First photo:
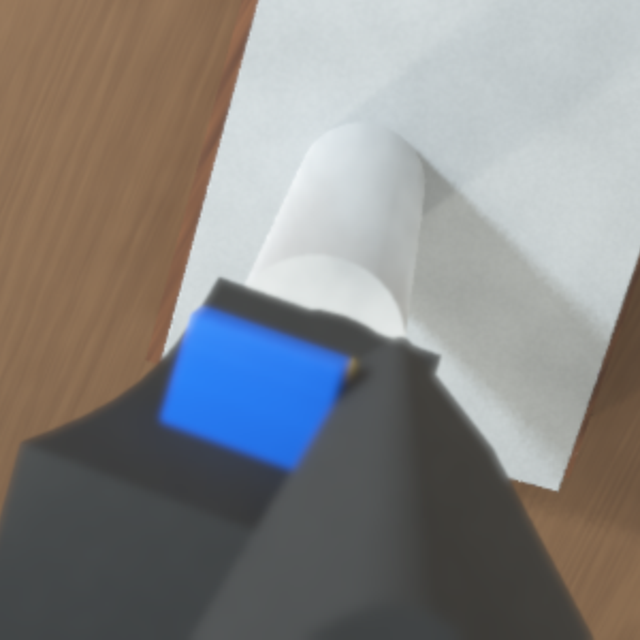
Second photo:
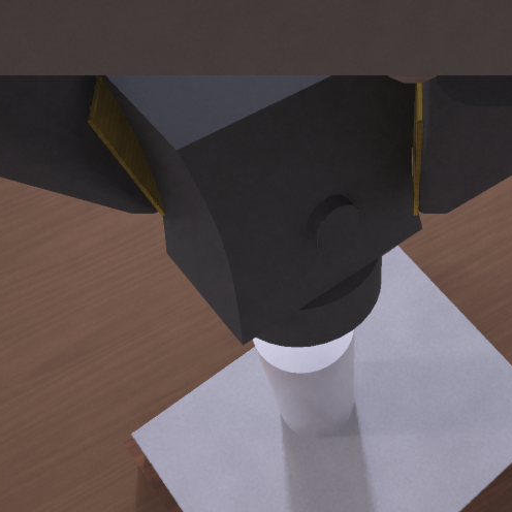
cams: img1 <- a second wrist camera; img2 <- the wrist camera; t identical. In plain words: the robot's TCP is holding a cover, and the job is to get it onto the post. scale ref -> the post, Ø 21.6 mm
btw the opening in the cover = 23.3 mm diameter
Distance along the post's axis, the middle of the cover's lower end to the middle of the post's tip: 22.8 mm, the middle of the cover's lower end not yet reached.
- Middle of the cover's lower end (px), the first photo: [308, 436]
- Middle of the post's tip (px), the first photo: [317, 337]
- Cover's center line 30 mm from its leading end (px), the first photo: [208, 593]
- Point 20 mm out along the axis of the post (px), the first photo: [292, 422]
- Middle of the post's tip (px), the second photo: [303, 324]
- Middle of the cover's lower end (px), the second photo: [303, 281]
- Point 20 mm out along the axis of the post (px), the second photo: [295, 281]
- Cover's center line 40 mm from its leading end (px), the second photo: [273, 94]
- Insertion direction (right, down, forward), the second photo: [-0.06, 0.45, 0.89]
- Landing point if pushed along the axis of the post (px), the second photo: [311, 329]
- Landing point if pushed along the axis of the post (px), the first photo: [334, 337]
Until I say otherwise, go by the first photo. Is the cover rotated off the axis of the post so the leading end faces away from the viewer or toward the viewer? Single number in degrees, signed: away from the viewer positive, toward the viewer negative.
4.8
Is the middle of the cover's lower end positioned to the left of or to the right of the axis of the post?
Right
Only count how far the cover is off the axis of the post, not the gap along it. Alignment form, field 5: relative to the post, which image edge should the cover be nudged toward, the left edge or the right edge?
Left edge
